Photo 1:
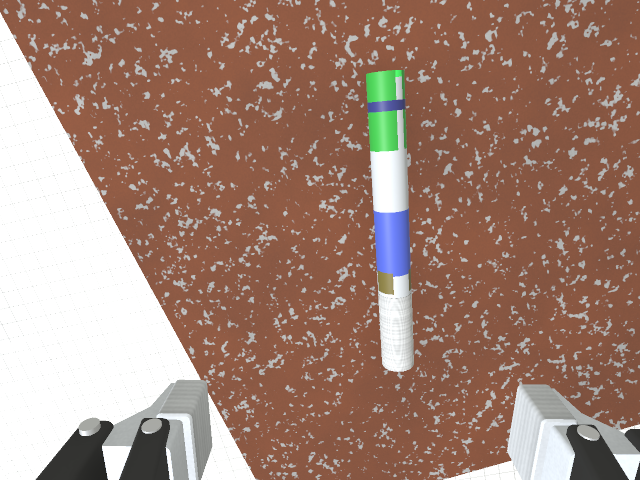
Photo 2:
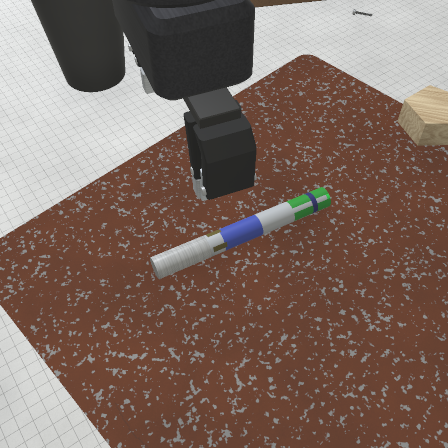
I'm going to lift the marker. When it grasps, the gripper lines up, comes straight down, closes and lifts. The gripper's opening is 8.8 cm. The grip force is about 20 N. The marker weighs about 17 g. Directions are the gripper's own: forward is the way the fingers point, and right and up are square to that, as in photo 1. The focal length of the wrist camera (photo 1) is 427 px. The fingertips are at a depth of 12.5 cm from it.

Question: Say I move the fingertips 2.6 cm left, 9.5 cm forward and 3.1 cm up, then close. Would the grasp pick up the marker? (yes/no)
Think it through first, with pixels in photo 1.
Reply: Open fingertips: (204, 225) and (385, 227)
Their height above the table: 0.0 cm
Way in: a finger hits the marker at (395, 260).
Answer: no

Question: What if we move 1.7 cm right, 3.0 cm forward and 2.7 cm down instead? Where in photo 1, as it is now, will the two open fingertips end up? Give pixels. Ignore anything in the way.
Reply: (279, 419) and (513, 423)

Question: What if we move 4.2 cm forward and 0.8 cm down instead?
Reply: (239, 357) and (464, 360)

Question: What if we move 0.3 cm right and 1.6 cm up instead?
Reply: (215, 367) and (529, 371)

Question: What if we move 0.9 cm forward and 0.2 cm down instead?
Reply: (218, 400) and (498, 404)

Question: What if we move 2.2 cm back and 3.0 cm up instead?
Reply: (172, 371) and (570, 376)
